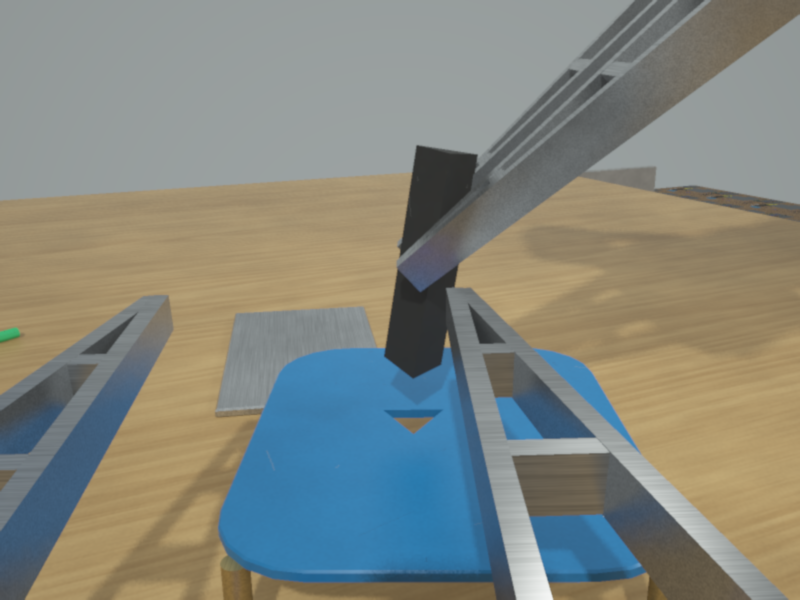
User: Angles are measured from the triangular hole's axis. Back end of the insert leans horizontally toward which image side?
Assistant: Right
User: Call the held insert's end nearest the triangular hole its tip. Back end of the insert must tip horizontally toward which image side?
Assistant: Left
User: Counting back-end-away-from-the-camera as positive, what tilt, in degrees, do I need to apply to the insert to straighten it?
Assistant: -2 degrees
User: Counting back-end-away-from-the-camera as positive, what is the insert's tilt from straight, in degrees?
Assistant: 2 degrees
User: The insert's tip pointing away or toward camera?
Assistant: toward
